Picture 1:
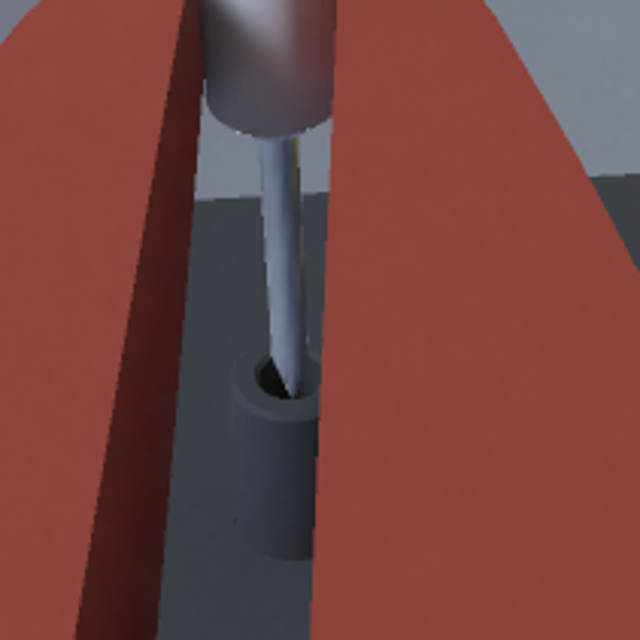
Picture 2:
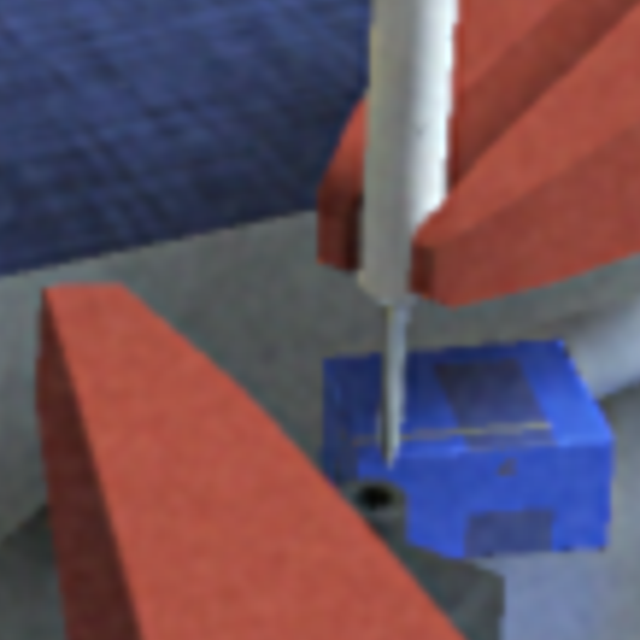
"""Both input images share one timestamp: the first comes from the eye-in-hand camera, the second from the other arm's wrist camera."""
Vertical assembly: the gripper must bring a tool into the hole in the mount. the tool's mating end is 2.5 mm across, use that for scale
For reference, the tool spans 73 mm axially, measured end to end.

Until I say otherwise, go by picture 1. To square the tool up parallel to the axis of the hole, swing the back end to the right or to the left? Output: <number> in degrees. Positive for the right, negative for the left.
+1
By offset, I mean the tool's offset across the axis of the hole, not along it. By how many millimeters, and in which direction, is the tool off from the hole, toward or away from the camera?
4.2 mm toward the camera
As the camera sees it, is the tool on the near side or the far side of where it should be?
the near side
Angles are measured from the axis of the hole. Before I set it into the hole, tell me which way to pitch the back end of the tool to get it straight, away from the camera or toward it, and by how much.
Away from the camera by 2°
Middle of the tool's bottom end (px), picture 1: (293,395)
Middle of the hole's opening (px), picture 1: (291,373)
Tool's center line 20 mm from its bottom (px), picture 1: (279,167)
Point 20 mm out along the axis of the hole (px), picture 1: (284,143)
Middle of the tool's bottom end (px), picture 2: (387,467)
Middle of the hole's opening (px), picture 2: (370,496)
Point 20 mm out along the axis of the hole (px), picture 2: (372,357)
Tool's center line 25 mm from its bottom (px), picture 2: (397,290)
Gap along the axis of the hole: 1.7 mm
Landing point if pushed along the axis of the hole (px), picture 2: (387,479)
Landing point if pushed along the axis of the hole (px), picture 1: (293,414)
